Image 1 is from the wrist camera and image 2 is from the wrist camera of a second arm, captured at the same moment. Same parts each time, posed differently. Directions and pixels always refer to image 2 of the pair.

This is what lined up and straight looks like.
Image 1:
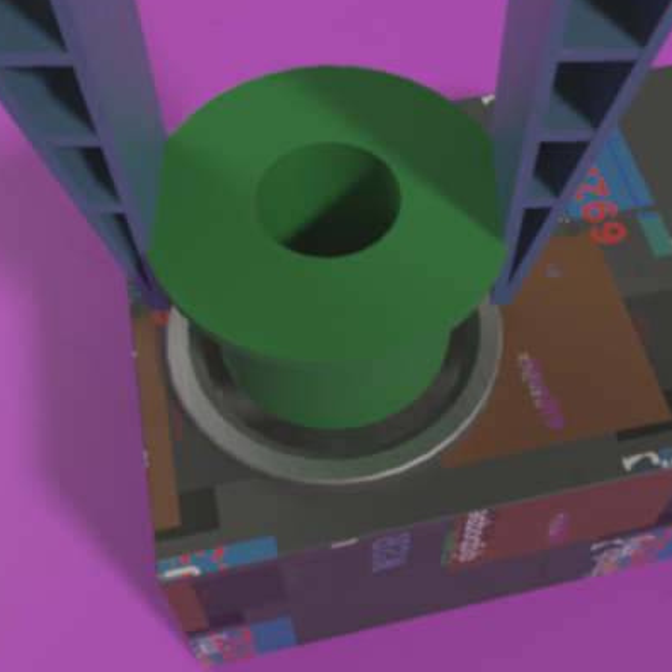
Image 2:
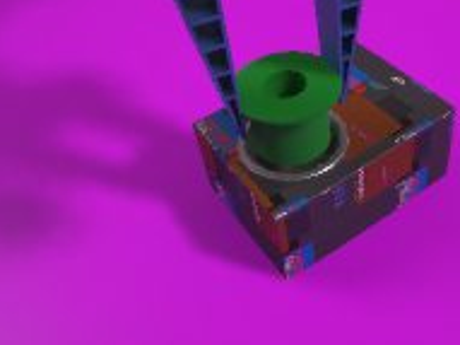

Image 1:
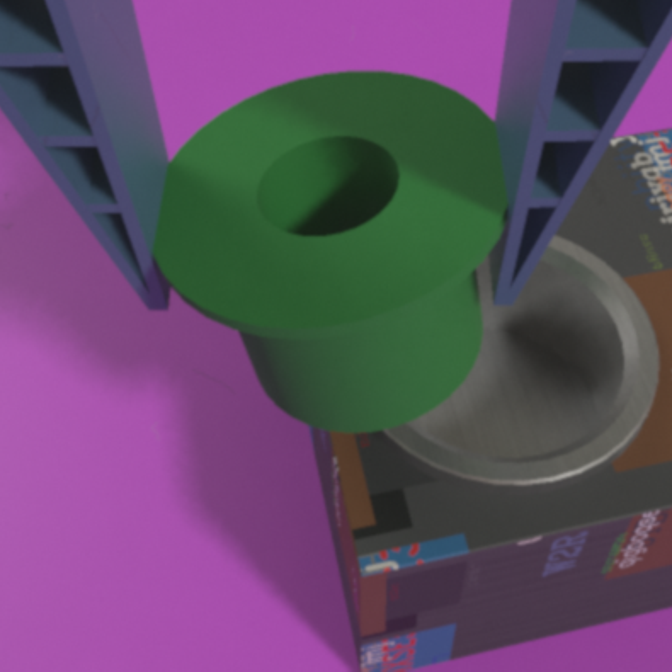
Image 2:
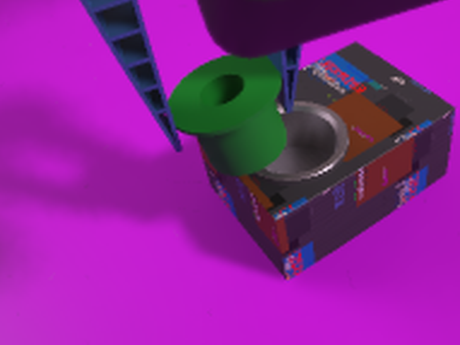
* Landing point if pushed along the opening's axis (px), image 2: (251, 163)
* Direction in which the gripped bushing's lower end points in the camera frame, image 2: [0.30, 0.74, 0.60]
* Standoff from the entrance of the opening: 1.17 cm

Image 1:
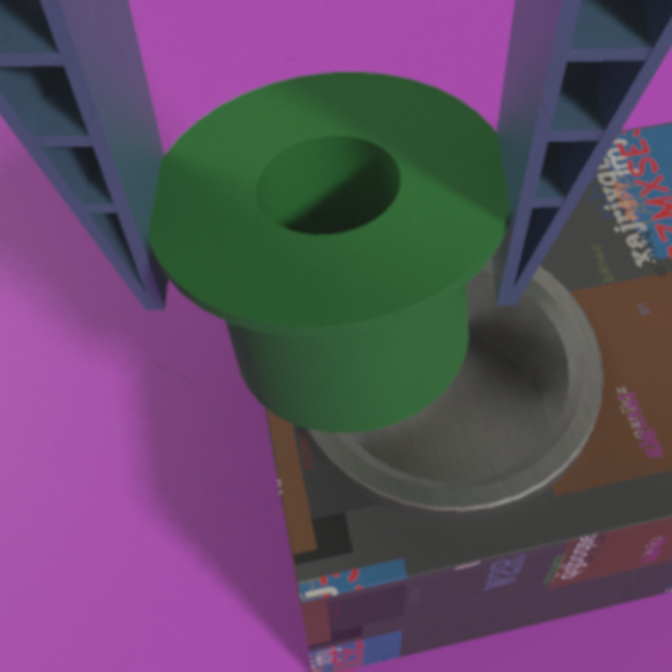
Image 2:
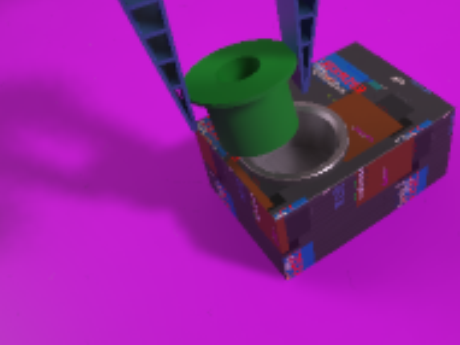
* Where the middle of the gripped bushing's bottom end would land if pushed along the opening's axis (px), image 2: (263, 153)
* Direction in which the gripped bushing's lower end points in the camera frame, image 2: [0.26, 0.81, 0.52]
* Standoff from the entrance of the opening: 1.48 cm

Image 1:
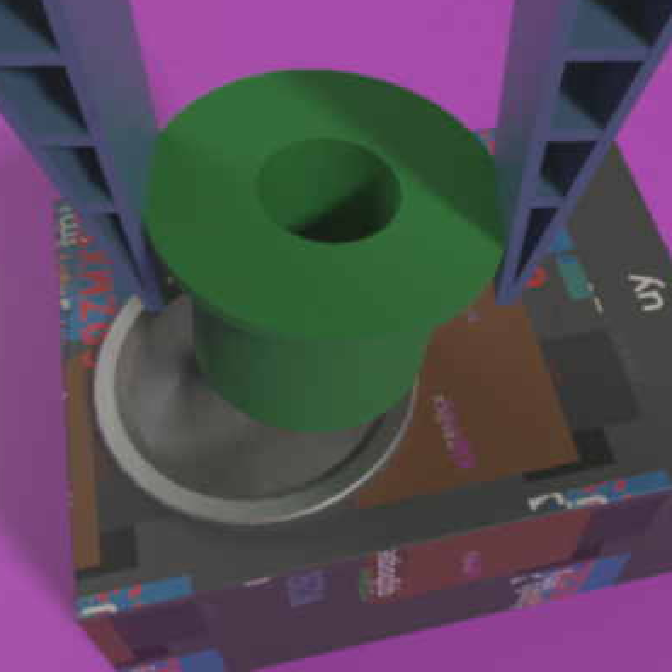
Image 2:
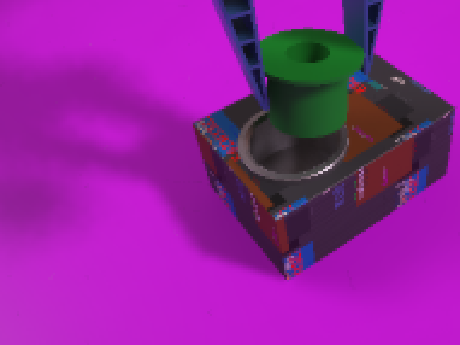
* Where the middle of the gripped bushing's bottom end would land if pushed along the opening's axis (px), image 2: (309, 130)
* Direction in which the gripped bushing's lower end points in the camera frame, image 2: [0.05, 0.84, 0.53]
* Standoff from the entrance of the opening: 1.01 cm

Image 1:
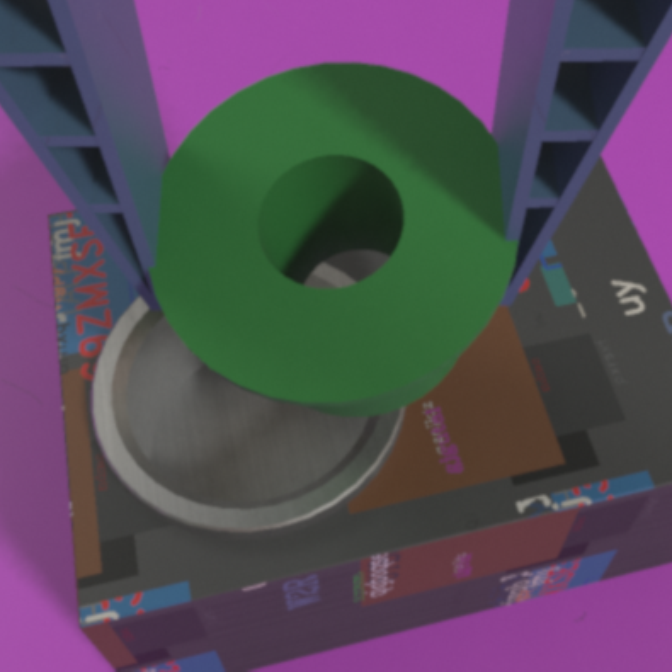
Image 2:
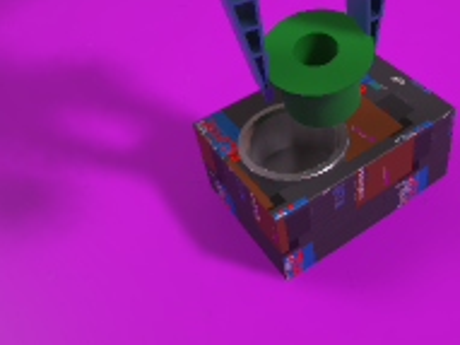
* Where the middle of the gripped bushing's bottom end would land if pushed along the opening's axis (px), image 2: (323, 119)
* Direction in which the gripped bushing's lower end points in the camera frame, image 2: [0.16, 0.60, 0.78]
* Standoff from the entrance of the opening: 1.47 cm

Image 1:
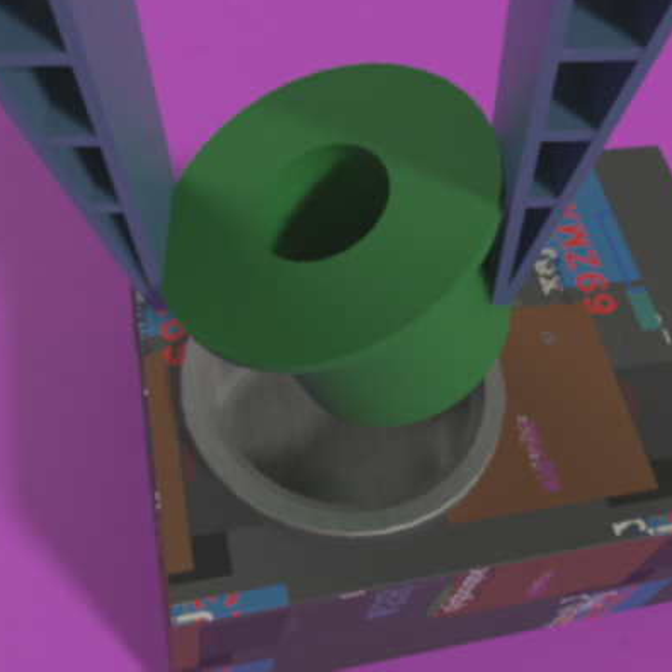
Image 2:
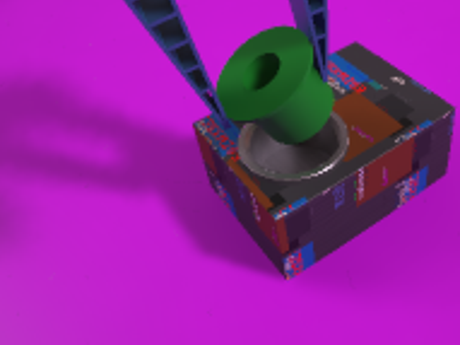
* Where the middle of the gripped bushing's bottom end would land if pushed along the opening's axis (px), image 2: (301, 127)
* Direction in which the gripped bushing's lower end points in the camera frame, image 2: [0.55, 0.53, 0.64]
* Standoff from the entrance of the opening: 1.08 cm
